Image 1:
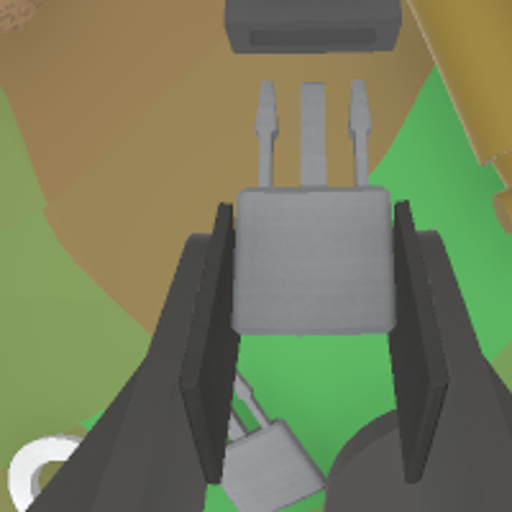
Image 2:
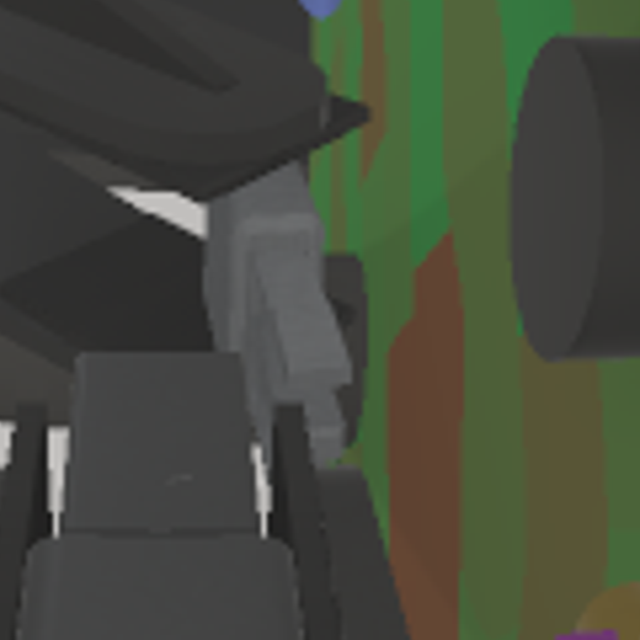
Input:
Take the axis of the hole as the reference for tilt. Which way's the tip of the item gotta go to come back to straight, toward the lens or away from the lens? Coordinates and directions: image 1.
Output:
Toward
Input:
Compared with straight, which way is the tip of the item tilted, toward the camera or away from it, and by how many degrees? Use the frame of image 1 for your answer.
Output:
Away from the camera, 4.8°
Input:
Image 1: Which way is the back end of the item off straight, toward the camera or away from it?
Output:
Toward the camera, by 4.8°.
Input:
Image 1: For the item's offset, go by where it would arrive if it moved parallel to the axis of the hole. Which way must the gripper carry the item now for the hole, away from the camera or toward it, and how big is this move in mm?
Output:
Toward the camera, 11.1 mm.
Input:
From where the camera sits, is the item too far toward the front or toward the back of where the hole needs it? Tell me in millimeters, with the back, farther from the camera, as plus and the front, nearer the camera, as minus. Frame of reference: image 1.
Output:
+11.1 mm
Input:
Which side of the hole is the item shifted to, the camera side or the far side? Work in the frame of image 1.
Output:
The far side, 11.1 mm.
